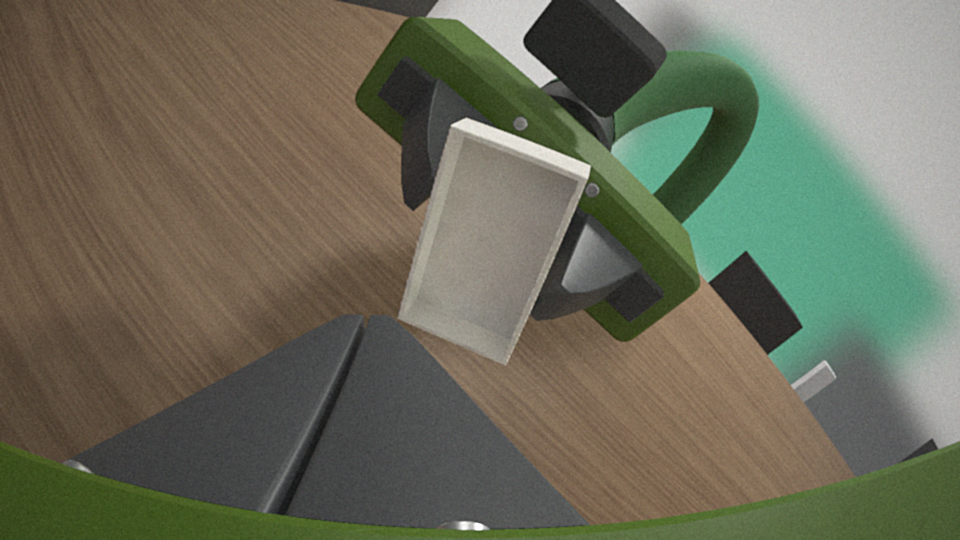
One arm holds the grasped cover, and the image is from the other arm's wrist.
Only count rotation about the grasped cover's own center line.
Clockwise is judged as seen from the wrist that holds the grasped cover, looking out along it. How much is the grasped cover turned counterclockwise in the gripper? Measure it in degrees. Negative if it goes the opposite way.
-22

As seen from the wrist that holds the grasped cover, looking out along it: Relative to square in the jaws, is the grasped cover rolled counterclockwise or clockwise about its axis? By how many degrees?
clockwise, 22 degrees

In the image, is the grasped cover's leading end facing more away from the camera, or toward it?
toward
